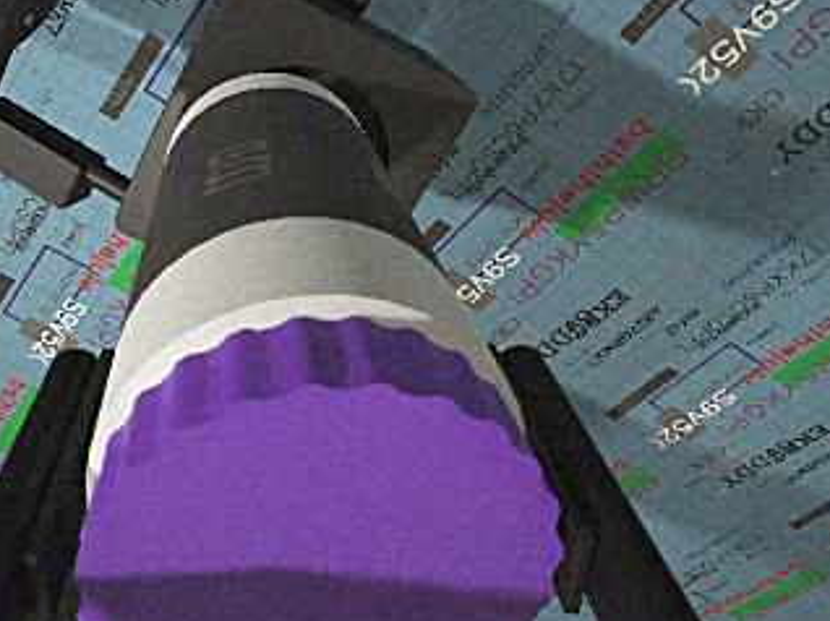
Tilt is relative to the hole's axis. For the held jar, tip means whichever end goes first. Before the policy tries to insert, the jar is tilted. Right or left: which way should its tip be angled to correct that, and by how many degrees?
Right, 2 degrees
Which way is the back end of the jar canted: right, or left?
It's canted right.
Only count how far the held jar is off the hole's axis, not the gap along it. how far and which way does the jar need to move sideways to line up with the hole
8 mm right
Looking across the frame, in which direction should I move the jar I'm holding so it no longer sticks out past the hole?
To the right.
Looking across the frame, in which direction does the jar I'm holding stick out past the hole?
To the left.
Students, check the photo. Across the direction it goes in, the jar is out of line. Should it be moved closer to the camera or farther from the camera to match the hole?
Farther
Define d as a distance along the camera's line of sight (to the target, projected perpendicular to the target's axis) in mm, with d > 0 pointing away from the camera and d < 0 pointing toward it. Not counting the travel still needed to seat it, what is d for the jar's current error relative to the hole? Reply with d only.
-2
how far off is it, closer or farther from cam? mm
closer, 2 mm
